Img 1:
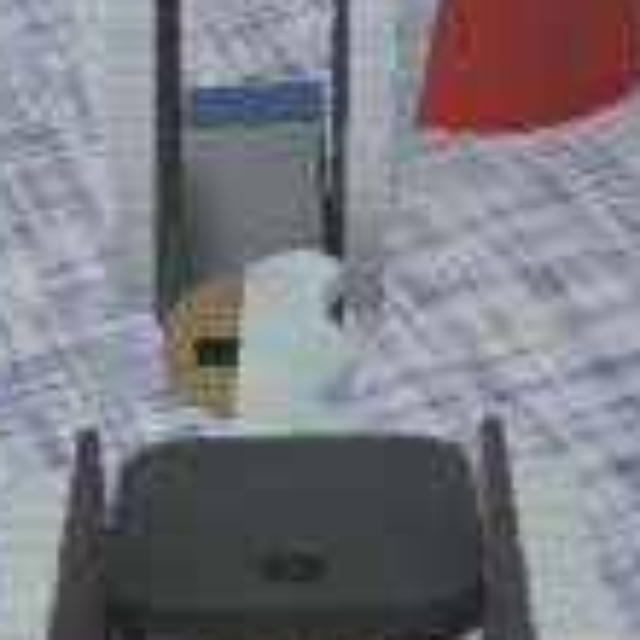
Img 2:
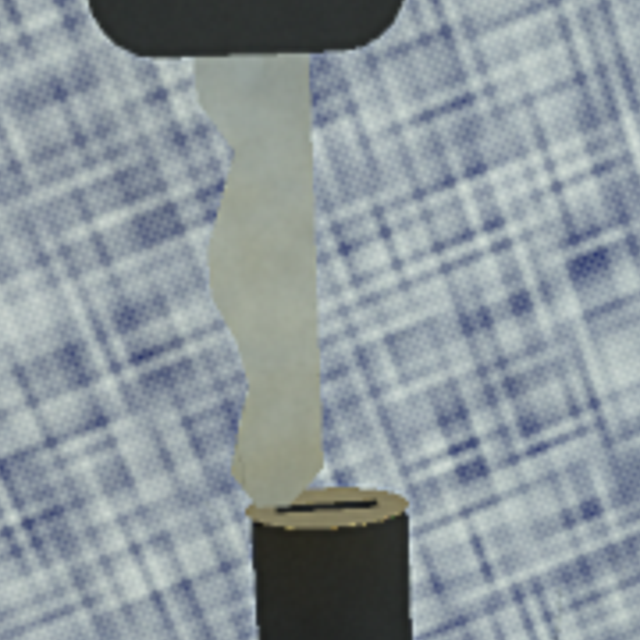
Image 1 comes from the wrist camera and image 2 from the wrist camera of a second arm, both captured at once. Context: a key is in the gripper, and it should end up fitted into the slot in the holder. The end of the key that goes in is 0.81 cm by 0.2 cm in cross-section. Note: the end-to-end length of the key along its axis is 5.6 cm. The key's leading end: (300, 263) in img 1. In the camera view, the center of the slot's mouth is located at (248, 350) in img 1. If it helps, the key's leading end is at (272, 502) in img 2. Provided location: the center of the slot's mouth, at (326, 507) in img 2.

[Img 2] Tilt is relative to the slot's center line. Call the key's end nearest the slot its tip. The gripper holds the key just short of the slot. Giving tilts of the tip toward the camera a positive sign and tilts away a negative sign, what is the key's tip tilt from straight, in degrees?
-7°
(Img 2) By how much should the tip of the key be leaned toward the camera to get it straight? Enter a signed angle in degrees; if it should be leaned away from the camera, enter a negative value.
7°
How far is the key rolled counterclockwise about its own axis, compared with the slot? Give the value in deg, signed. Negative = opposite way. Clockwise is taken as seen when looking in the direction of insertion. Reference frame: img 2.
-2
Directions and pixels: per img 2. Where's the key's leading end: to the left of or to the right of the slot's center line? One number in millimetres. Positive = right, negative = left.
-4.4
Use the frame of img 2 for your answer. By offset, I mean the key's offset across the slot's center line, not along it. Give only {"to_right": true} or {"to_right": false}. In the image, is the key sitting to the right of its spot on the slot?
{"to_right": false}
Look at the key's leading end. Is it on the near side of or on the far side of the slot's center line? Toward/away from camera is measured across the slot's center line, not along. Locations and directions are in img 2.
near side
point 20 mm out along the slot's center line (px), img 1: (245, 490)
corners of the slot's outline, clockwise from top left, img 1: (192, 338), (302, 332), (304, 361), (195, 368)
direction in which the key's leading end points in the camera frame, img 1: [0.01, -0.40, 0.92]
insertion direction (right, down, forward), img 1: [0.00, -0.51, 0.86]
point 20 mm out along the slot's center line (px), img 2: (315, 271)
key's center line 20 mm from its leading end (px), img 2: (260, 249)
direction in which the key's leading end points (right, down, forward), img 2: [0.03, 0.92, 0.40]
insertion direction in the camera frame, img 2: [0.05, 0.96, 0.28]
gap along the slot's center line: 2.9 mm
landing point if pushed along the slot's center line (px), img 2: (275, 538)
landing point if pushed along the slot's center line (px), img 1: (300, 245)
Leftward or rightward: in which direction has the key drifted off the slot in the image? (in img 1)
Rightward
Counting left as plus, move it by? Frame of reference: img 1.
4.1 mm
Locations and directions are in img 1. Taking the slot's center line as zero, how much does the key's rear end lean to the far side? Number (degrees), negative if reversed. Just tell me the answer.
-7
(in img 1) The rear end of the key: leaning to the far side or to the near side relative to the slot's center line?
near side
